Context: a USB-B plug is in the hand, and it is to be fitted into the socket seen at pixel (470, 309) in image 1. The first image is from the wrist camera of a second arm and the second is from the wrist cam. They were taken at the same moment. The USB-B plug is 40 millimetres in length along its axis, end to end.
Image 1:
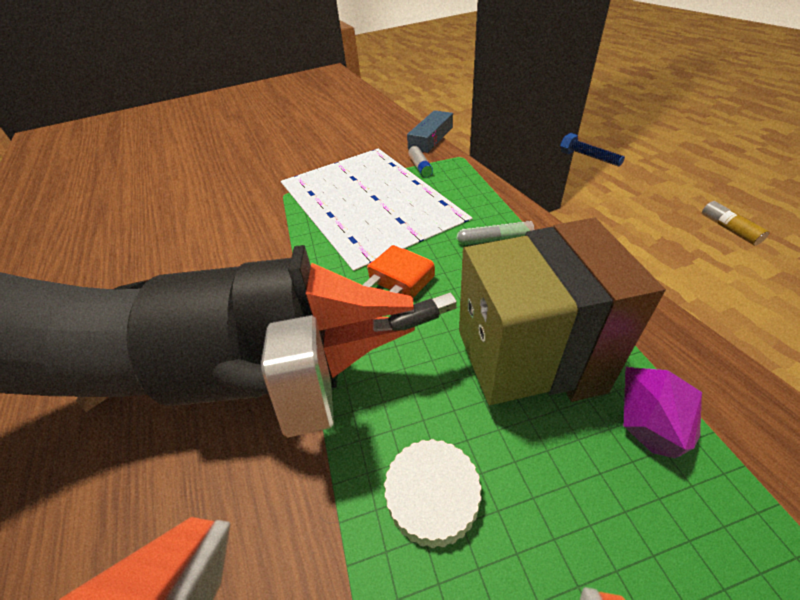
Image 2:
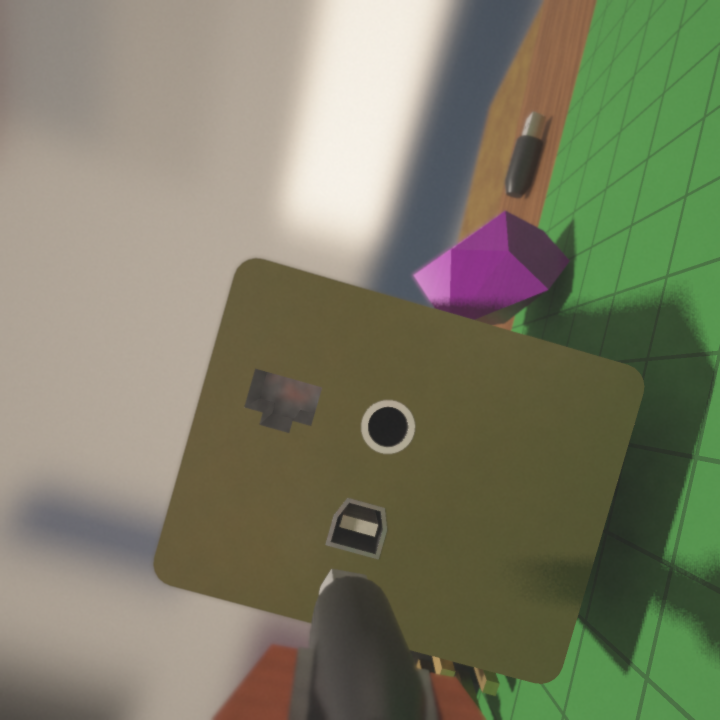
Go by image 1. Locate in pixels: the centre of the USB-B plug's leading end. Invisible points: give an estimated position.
[453, 301]
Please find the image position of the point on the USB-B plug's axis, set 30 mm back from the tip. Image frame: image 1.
[406, 318]
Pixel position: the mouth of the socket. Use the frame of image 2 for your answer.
[359, 527]
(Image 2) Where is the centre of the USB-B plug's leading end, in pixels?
[344, 595]
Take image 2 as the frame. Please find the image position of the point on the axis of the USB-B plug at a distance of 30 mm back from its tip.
[362, 703]
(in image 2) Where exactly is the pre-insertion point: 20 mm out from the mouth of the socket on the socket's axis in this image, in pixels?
[364, 585]
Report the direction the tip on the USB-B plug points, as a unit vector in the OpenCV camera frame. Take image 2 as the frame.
[-0.08, 0.16, 0.98]
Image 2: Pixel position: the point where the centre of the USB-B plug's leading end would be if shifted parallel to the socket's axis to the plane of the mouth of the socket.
[344, 572]
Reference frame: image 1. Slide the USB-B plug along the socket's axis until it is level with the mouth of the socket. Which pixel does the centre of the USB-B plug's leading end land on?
[466, 298]
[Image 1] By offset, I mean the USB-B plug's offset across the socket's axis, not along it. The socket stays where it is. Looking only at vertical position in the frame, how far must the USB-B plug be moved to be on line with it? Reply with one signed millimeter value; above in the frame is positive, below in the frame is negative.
-6.4 mm
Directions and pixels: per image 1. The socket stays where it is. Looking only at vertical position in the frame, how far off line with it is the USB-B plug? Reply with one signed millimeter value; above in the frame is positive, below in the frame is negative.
+6.4 mm
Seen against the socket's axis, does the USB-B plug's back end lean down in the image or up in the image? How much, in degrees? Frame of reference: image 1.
Down, 8°
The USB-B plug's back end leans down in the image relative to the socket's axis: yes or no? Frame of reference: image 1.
Yes
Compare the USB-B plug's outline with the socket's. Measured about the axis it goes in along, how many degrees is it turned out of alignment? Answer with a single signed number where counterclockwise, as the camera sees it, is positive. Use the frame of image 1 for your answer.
+4 degrees
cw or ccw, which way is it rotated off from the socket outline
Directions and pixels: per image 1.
ccw
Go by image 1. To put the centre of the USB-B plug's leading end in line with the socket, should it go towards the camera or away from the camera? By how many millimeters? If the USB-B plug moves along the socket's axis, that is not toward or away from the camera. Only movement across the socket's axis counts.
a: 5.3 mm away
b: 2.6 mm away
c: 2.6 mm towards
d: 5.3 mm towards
d
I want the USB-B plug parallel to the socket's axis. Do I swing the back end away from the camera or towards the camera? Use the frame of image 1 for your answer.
Away
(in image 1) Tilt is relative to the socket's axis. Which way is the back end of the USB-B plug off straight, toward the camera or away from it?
Toward the camera, by 7°.
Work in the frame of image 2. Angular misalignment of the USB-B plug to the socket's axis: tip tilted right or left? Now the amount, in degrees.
Left, 3°
